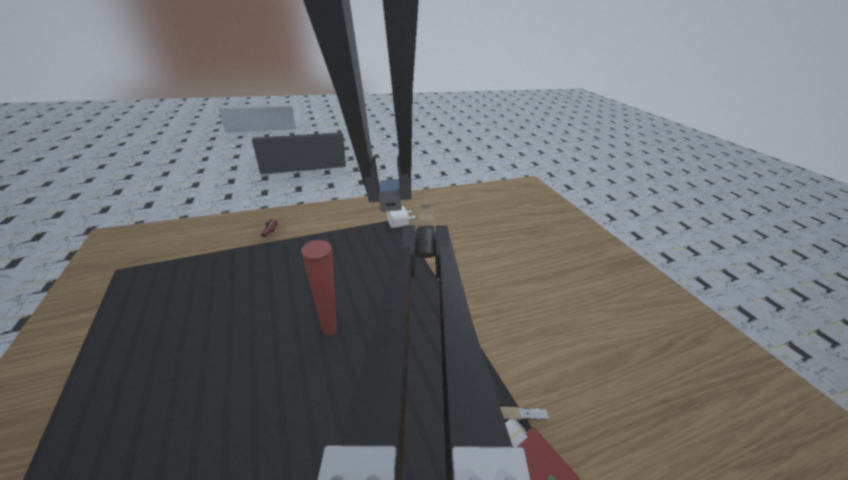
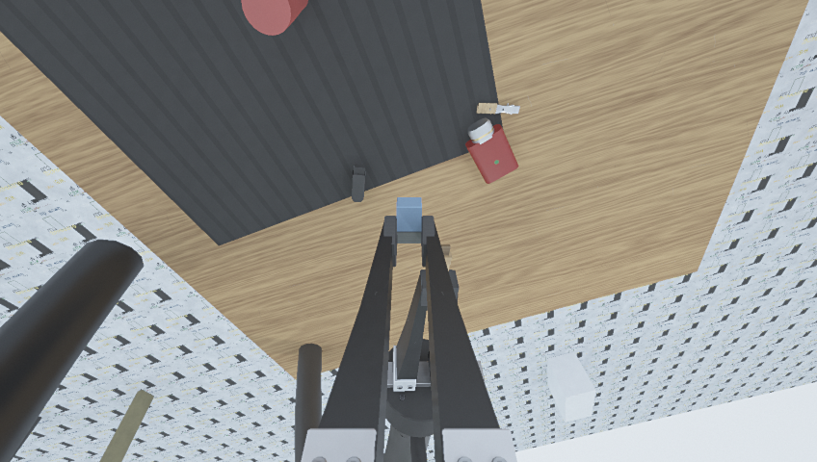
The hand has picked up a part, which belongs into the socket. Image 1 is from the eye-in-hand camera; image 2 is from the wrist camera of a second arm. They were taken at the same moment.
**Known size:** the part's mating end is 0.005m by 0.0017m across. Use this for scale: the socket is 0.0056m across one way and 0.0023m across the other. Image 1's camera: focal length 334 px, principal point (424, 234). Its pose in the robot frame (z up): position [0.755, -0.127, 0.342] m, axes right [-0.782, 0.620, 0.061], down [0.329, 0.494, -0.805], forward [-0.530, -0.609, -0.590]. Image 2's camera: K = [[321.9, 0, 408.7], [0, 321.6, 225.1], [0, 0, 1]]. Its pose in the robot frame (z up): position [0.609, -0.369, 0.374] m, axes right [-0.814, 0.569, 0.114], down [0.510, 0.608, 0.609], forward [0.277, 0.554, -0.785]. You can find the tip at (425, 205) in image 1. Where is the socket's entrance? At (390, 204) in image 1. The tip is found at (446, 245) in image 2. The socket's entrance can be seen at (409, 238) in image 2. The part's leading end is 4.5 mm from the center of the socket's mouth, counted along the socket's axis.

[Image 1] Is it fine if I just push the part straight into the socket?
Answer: Not yet. Tilt the part's rear end 3.7° right and 2.2° closer to the camera, pivoting on its tip. Turn it 3.2° counterclockwise, as seen from its rear end. Move the part 20 mm left and 2 mm farther from the camera. Then guide it straight in.

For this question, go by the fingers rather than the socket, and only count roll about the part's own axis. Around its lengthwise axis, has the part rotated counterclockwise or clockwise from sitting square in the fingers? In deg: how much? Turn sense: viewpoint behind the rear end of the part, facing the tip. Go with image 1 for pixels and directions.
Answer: Unclear from this view: somewhere between 20.0° clockwise and 12.0° counterclockwise. A closer look or another angle would help.

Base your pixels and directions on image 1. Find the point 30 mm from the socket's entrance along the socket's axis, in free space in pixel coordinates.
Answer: (388, 234)

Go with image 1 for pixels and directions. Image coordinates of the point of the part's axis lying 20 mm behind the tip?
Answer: (425, 226)

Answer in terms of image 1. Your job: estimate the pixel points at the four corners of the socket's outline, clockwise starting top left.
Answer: (385, 203), (394, 202), (395, 206), (385, 206)

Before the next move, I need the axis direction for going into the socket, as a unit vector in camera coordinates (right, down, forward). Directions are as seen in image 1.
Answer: [-0.06, -0.58, 0.81]

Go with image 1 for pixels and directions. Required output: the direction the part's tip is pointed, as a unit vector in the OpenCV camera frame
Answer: [0.01, -0.62, 0.79]

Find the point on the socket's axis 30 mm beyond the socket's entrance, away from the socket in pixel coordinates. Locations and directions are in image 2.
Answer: (409, 276)

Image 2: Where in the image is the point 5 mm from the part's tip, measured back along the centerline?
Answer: (444, 251)

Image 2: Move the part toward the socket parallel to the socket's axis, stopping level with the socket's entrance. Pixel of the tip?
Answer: (446, 239)

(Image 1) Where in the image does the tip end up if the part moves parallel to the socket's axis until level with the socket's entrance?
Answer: (425, 201)
